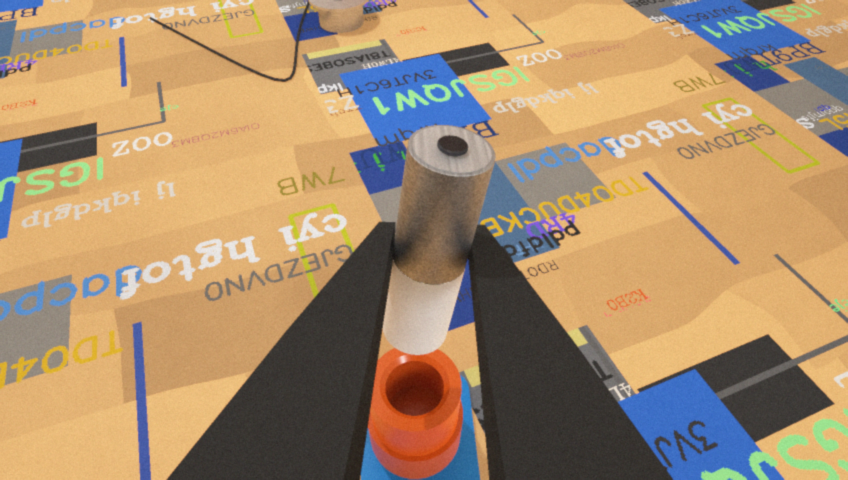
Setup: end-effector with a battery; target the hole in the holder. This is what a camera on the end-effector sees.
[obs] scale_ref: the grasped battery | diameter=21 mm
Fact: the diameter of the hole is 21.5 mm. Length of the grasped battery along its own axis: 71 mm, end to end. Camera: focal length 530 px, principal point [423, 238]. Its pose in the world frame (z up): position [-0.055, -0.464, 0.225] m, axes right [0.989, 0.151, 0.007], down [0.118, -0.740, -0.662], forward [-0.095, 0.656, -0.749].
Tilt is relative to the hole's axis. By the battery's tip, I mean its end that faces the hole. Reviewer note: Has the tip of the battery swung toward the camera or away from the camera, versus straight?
The tip has swung 4.9° toward the camera.
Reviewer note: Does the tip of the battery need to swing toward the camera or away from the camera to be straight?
The tip needs to swing 4.9° away from the camera.
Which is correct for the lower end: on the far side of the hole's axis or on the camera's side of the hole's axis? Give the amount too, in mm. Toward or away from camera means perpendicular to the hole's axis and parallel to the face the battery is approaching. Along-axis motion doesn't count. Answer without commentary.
far side, 4.9 mm
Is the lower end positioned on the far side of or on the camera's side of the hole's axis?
far side
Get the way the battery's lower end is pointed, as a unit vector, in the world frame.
[-0.12, -0.11, -0.99]
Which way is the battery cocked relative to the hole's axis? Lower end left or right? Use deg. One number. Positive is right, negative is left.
-7.6
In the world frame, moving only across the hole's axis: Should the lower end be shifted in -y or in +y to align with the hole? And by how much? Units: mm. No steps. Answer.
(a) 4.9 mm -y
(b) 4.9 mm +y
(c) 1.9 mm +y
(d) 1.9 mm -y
a
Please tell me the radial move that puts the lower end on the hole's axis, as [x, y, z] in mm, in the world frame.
[0.6, -4.9, 0.0]
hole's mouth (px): [414, 384]
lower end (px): [414, 328]
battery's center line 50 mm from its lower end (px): [438, 212]
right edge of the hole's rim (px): [444, 384]
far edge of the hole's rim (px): [414, 358]
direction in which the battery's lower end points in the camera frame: [-0.14, 0.72, 0.68]
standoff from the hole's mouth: 30.4 mm
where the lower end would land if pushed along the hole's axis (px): [415, 372]
